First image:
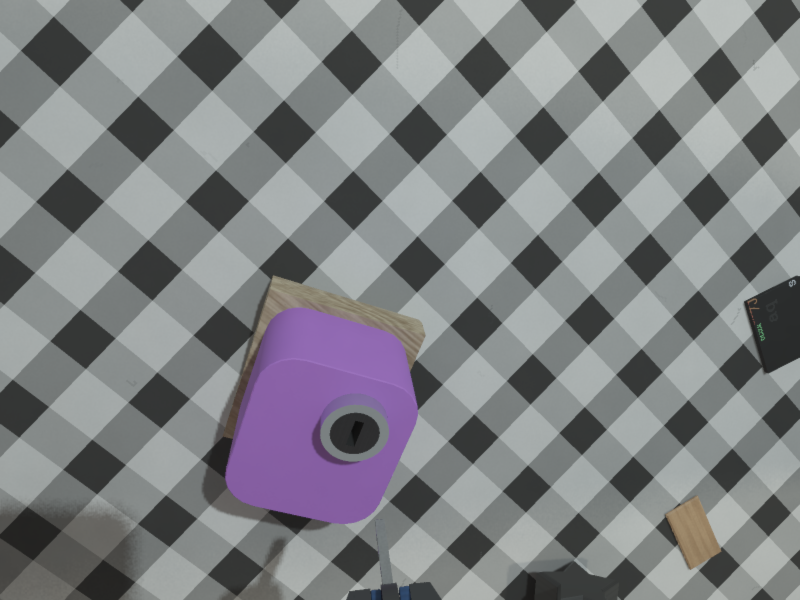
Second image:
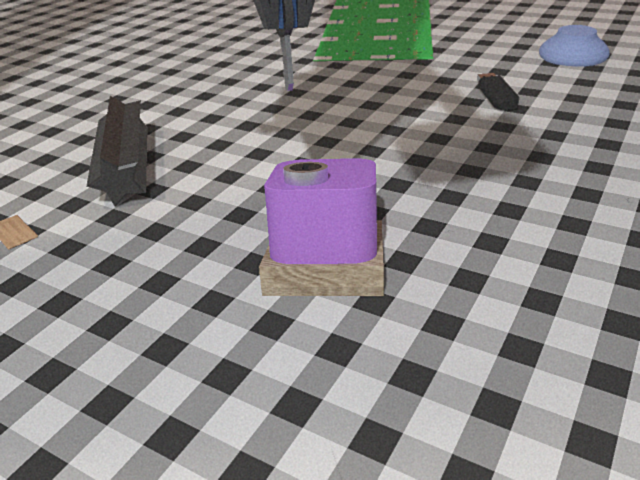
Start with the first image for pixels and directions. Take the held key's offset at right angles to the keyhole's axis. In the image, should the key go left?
Yes
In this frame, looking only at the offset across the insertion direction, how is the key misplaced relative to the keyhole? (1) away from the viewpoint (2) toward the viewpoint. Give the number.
1
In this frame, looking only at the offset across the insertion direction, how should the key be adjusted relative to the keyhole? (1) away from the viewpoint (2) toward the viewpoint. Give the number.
2
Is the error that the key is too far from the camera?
Yes
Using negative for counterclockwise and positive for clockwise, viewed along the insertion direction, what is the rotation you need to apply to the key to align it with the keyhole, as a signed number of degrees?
+24°
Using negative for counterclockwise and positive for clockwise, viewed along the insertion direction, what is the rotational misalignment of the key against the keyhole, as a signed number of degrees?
-24°
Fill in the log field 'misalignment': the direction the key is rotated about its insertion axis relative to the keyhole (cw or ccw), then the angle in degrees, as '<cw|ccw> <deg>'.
ccw 24
